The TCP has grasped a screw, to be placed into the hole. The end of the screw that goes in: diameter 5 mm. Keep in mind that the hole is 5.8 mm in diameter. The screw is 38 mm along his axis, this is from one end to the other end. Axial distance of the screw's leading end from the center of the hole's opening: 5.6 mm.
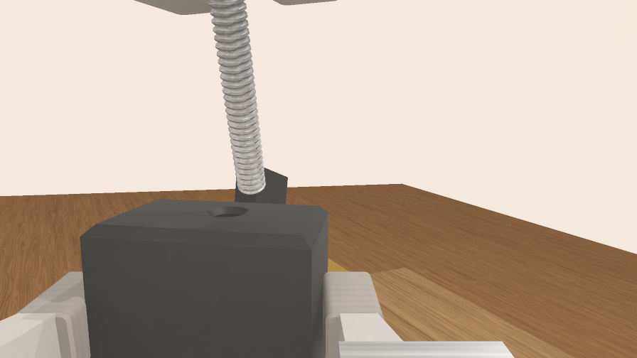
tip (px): (251, 186)
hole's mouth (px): (227, 211)
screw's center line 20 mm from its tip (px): (237, 79)
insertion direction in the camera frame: [-0.01, 0.99, 0.16]
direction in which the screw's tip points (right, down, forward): [0.02, 0.79, 0.62]
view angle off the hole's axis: 76°
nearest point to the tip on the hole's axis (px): (226, 182)
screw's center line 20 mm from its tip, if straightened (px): (250, 69)

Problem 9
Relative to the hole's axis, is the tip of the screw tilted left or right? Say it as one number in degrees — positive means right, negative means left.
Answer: 6

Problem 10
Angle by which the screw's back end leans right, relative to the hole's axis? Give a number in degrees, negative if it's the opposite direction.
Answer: -6

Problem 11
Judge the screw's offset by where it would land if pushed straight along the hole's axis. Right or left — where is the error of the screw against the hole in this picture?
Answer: Right

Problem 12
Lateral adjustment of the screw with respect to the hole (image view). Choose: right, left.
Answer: Left

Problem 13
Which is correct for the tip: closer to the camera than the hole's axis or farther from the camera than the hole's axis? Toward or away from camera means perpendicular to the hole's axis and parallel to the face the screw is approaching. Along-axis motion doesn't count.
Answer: closer

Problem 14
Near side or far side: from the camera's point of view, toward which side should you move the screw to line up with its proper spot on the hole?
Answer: Far side

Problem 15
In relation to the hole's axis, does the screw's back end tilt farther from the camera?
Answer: no

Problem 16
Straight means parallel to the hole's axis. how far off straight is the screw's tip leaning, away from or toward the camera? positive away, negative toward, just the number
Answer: +28°
